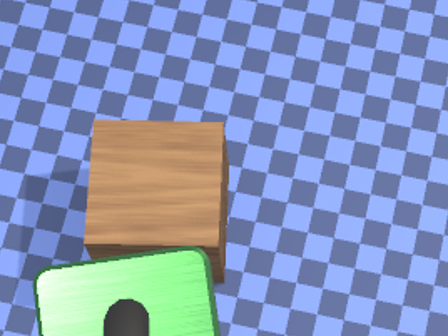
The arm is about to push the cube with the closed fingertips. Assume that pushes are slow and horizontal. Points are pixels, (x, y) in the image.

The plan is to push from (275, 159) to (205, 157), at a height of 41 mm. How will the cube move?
It slides, and turns counterclockwise by about 10° (seen from above).

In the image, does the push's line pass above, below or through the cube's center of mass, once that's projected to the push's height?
Above it

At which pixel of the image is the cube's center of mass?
(160, 203)
